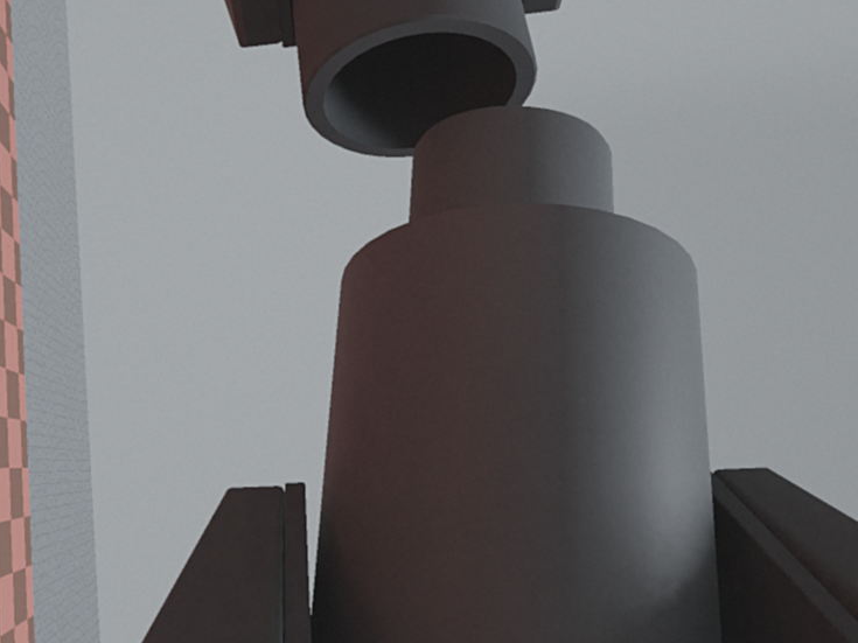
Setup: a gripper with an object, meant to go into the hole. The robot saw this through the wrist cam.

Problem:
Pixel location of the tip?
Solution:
(510, 153)
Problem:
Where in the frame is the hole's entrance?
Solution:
(419, 95)
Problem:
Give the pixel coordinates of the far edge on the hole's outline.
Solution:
(432, 145)
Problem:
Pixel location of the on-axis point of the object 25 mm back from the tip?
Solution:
(506, 343)
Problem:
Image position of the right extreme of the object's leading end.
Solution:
(606, 150)
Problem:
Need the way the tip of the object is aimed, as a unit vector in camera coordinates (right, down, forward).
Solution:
[0.10, -0.92, 0.39]
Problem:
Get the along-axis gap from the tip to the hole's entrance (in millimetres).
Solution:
9.3
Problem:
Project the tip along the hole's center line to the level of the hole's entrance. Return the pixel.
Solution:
(496, 93)
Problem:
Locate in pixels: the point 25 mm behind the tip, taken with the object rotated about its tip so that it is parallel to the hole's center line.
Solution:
(551, 337)
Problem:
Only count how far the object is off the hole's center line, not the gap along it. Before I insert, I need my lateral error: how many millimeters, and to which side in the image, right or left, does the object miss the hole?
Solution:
9.8 mm, right
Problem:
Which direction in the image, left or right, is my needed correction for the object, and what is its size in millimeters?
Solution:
Left, 9.8 mm
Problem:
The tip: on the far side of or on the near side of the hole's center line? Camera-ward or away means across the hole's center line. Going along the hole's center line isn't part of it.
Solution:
Far side
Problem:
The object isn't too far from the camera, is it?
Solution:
Yes, it is.
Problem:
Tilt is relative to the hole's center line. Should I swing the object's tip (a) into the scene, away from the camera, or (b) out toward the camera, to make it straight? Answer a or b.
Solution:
a
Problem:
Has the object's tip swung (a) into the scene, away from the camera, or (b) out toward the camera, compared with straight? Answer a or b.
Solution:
b
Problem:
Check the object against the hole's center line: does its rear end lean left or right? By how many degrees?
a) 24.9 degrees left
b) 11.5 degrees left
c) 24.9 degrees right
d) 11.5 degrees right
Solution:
b
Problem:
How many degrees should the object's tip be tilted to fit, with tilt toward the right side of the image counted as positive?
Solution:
-11.5°
